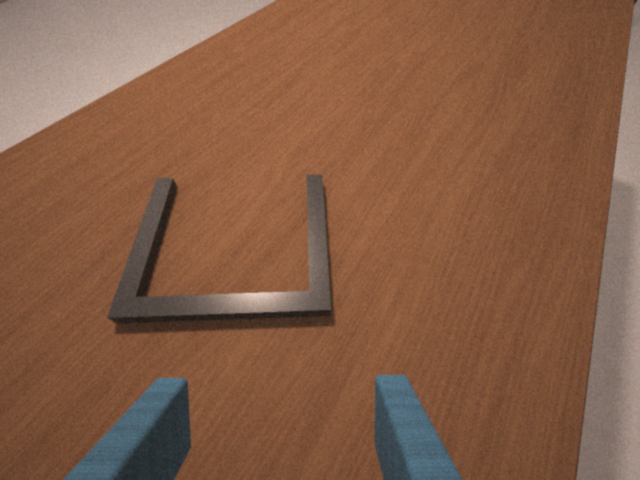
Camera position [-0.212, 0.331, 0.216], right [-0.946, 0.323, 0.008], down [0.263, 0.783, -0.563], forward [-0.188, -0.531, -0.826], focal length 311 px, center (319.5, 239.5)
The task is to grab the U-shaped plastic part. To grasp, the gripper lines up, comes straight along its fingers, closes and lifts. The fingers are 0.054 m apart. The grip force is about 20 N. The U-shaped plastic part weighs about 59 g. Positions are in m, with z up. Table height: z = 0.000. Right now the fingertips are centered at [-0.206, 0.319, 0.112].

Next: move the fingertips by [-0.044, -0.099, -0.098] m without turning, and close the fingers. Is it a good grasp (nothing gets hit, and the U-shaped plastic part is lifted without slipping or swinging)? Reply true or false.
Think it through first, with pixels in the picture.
Open fingertips: [281, 262] and [354, 262]
Their height above the table: 0.014 m
Way in: clear.
The fingers overlap it by 0.005 m from their tips.
Width at the pads: 0.014 m
Once gripped, the pads press on it head-on.
Weight: about 59 g
Center of mass: [230, 258]
The pads can hold that.
Answer: true
